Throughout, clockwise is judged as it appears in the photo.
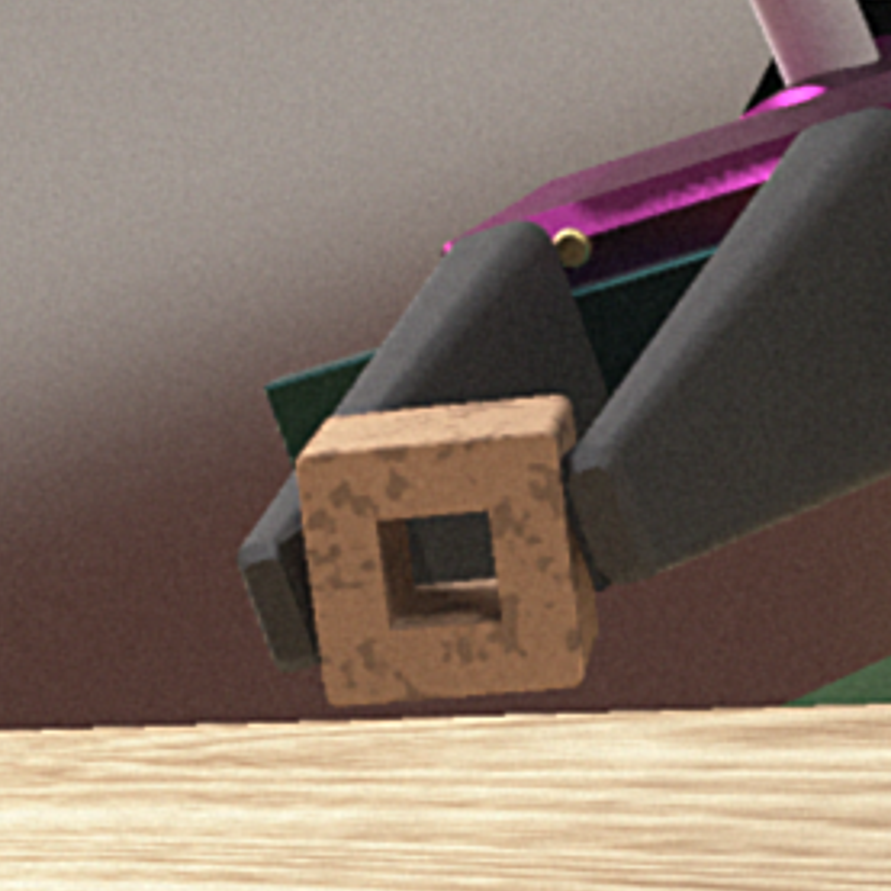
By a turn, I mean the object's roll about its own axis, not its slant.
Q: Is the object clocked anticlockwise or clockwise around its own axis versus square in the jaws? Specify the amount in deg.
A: clockwise, 13 degrees
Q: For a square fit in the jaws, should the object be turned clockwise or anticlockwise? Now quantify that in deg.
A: anticlockwise, 13 degrees
